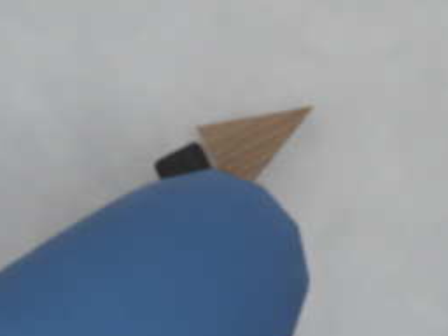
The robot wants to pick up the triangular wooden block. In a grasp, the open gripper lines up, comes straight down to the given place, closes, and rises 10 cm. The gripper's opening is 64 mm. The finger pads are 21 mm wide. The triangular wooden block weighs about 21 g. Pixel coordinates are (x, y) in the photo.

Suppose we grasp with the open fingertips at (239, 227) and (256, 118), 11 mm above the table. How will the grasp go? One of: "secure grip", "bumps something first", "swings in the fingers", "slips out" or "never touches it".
bumps something first
